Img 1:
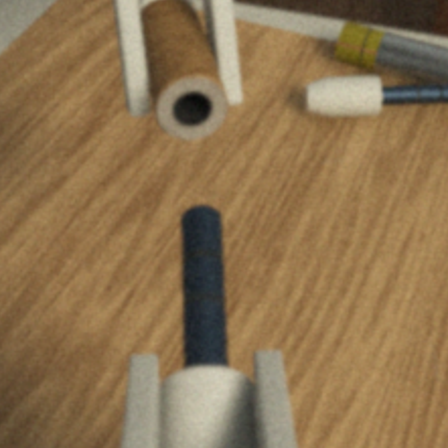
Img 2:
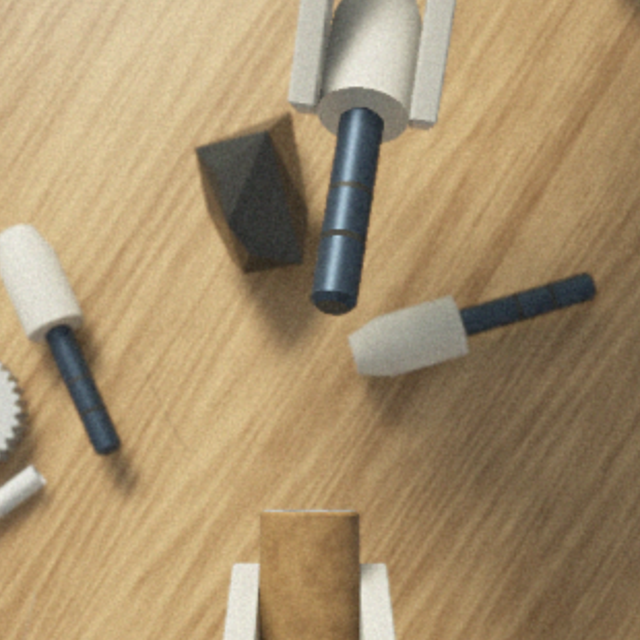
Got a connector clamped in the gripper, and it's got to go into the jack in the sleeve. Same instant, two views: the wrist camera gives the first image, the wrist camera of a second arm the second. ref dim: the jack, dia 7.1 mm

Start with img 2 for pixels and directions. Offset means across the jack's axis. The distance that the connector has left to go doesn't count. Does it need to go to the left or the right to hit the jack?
left

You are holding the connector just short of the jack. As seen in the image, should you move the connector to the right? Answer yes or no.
No

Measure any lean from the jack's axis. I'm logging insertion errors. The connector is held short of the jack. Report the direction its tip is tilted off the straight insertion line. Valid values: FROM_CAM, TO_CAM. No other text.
TO_CAM

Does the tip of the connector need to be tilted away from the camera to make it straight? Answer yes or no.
yes

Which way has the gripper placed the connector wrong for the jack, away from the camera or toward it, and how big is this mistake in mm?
Away from the camera, 2.2 mm.

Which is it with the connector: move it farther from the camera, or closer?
Move it closer to the camera, 2.2 mm.
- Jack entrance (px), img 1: (192, 109)
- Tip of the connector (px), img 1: (201, 212)
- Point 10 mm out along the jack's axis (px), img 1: (202, 140)
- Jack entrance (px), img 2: (309, 511)
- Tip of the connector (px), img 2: (332, 307)
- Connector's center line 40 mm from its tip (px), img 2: (371, 58)
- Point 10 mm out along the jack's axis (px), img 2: (309, 433)
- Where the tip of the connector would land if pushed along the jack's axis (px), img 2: (332, 510)
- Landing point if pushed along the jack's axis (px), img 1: (175, 121)
